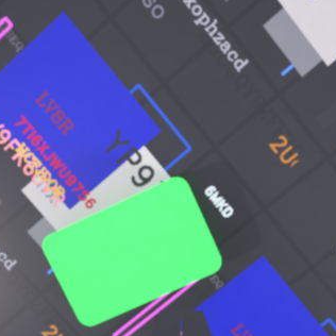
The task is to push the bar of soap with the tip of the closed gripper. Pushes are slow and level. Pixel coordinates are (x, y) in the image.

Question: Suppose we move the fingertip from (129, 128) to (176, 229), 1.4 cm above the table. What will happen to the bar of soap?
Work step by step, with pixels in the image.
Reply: In the image, it goes mostly down.
The center of mass is at (134, 249).
The push's line passes right of the center of mass.
Pushing down, right of the center of mass, turns it clockwise.
Answer: It slides, and turns clockwise by about 35° (seen from above).
